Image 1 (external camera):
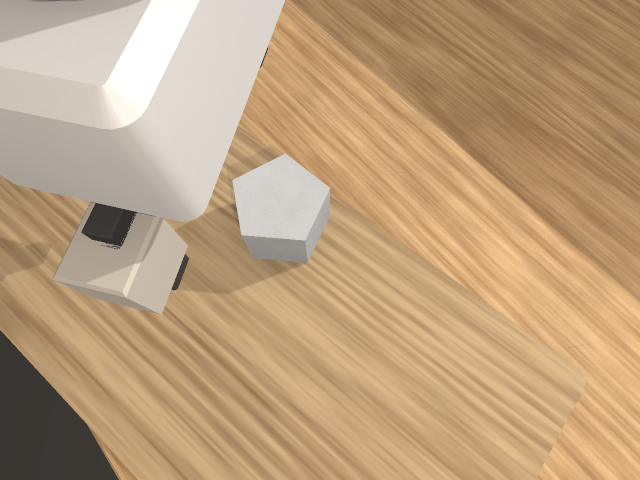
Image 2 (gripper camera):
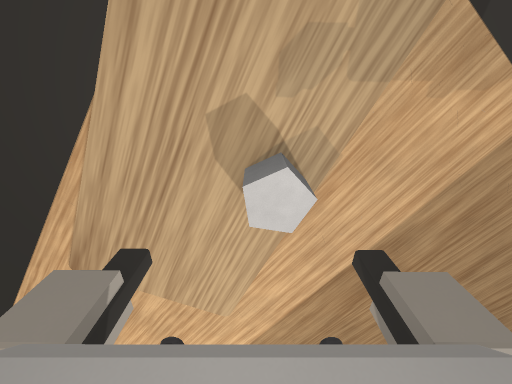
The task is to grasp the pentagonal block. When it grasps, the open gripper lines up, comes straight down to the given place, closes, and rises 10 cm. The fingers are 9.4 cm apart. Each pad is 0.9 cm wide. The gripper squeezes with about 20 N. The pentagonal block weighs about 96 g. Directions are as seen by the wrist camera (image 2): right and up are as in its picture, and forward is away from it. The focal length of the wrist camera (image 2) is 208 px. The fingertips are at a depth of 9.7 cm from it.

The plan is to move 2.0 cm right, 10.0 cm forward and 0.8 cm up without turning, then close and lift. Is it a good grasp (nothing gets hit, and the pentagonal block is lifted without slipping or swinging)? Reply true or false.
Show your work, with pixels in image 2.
Open fingertips: (225, 215) and (324, 216)
Their height above the table: 2.4 cm
Way in: clear.
The fingers overlap it by 1.9 cm from their tips.
Width at the pads: 4.4 cm
Once gripped, the pads press on it about 20° from head-on.
Weight: about 96 g
Center of mass: (275, 192), 2.4 cm horizontally from the middle of where it's gripped
The pads can hold that.
Answer: true

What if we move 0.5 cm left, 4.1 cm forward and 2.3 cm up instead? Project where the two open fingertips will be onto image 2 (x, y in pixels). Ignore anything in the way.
(174, 202) and (316, 203)

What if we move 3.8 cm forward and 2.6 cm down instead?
(180, 277) and (325, 278)
